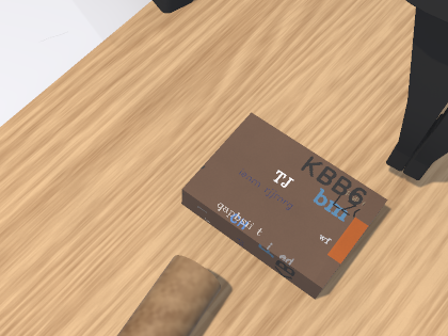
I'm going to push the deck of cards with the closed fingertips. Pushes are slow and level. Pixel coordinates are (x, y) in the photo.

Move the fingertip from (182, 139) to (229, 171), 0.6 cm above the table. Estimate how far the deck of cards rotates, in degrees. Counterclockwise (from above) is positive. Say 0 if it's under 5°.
0
